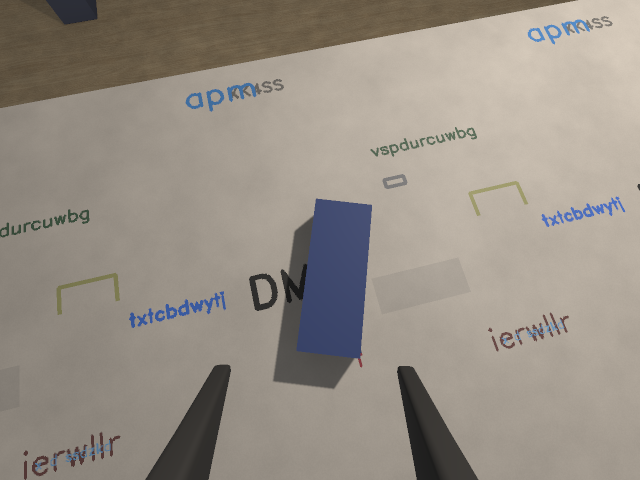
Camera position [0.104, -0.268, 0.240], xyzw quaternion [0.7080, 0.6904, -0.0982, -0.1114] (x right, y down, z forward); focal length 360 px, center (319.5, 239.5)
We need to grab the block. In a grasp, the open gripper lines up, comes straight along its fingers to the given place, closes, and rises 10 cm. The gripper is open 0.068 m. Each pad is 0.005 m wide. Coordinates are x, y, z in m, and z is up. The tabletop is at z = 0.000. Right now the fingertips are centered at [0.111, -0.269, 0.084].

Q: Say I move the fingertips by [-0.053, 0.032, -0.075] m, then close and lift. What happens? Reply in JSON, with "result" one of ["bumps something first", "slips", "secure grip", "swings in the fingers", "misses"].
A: {"result": "bumps something first"}

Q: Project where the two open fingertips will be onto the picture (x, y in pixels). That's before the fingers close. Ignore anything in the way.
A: [308, 275] and [412, 276]

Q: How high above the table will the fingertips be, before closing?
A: 0.009 m

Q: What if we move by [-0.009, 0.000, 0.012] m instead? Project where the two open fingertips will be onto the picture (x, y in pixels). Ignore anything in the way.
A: [224, 343] and [402, 345]

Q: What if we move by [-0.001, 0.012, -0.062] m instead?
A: [276, 360] and [394, 361]

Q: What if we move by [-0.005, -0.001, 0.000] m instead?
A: [229, 355] and [394, 356]
